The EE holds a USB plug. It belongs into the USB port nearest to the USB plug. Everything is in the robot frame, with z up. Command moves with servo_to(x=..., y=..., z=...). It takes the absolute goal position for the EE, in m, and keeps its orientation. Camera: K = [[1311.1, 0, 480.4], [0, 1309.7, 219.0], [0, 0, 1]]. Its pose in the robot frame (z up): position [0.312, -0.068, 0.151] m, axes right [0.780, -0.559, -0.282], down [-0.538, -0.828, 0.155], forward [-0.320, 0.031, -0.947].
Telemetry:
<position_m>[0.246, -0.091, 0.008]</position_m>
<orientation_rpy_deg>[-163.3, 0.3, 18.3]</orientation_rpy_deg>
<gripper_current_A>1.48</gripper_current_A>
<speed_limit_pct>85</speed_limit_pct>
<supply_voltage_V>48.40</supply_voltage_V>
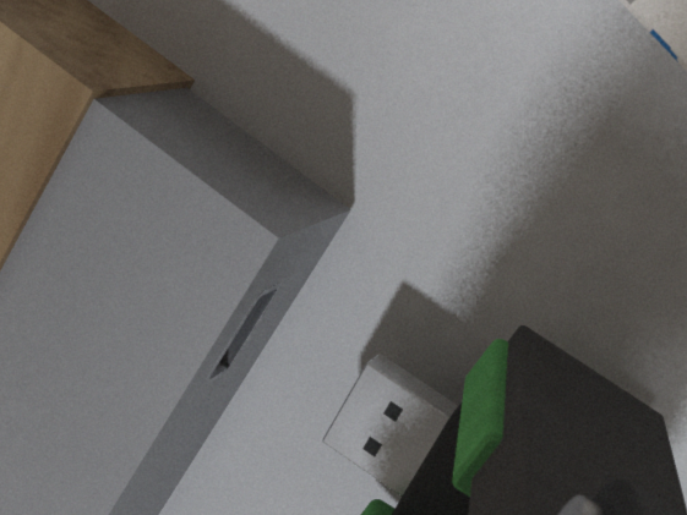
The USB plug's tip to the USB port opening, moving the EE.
servo_to(x=0.241, y=-0.078, z=0.012)
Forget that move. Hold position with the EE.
servo_to(x=0.246, y=-0.091, z=0.008)
